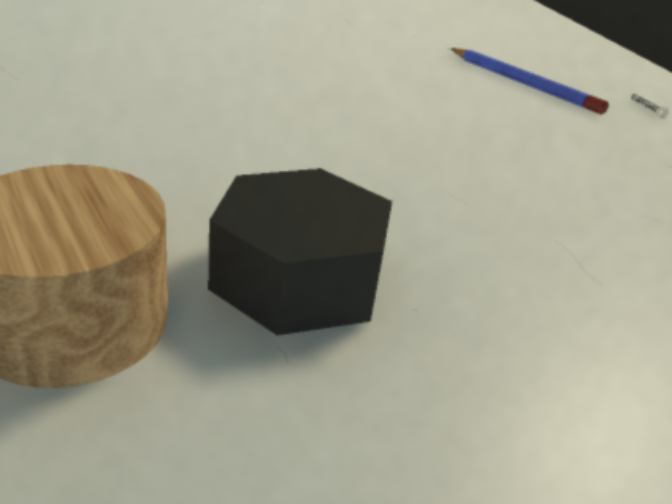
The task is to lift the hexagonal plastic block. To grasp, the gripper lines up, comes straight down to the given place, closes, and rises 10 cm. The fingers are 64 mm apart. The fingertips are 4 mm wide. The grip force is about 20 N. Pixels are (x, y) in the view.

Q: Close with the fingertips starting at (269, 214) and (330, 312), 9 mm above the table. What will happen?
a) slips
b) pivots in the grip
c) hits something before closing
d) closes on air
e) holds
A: e
